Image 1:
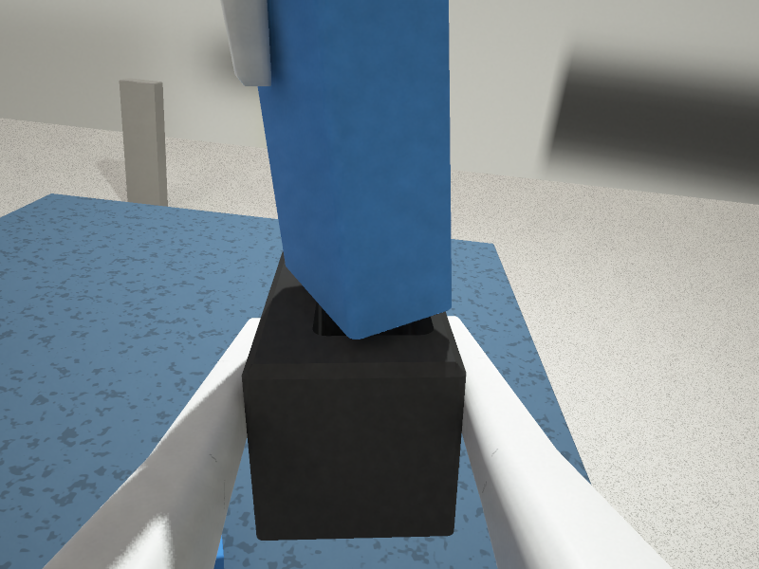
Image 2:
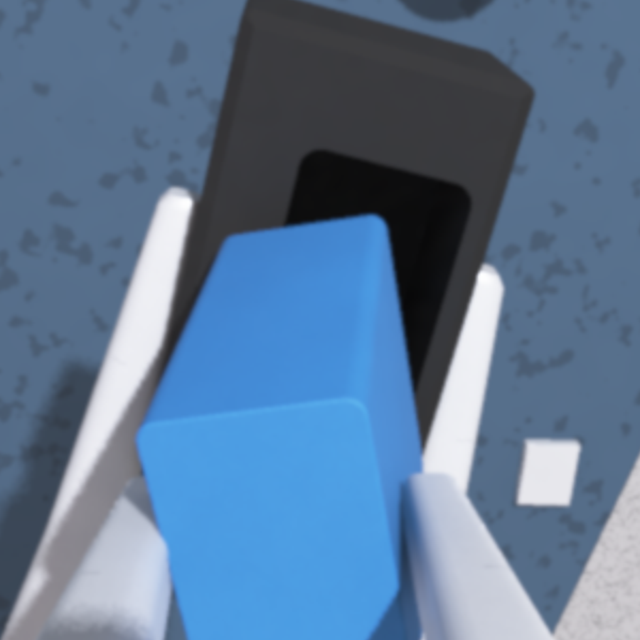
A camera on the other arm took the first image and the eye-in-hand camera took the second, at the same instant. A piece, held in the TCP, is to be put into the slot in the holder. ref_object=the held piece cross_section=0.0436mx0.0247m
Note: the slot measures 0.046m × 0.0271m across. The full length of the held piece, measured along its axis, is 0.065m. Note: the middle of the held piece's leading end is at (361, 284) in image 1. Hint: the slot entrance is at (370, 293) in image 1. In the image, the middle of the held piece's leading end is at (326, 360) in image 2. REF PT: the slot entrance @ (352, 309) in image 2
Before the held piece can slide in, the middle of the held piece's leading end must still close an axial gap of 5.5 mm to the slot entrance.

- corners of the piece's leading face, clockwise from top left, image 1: (283, 264), (368, 242), (455, 308), (352, 342)

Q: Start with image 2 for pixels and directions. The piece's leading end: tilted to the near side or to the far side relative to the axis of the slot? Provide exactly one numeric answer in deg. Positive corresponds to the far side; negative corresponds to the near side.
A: -3

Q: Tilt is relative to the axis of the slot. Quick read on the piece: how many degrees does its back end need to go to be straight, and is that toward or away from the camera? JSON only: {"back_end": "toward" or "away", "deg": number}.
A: {"back_end": "toward", "deg": 3}

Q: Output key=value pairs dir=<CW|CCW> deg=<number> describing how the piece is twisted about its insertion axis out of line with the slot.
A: dir=CCW deg=24
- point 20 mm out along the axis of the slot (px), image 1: (371, 217)

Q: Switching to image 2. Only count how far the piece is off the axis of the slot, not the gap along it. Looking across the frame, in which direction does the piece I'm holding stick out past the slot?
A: To the left.
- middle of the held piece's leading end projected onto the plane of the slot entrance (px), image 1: (361, 305)
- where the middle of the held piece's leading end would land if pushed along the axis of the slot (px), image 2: (325, 349)

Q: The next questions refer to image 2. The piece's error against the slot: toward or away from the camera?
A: Away

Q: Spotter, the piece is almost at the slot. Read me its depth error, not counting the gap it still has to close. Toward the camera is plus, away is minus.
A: -6.0 mm
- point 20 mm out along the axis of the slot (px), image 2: (358, 351)
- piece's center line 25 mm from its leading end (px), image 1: (352, 183)

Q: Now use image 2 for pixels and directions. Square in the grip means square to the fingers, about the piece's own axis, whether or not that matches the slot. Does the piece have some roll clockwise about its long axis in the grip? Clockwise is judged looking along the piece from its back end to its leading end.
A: no
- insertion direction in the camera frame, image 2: [-0.04, -0.39, 0.92]

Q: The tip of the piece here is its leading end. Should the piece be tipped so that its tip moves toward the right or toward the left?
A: Its tip should move toward the left.
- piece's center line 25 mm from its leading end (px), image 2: (313, 431)
